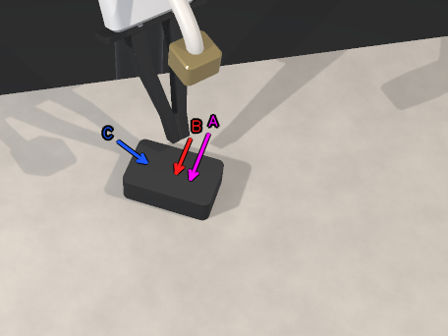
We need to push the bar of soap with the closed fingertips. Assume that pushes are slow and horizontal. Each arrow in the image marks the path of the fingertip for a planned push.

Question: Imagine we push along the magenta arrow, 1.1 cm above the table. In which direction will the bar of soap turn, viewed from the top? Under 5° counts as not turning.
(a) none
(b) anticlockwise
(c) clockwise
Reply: c
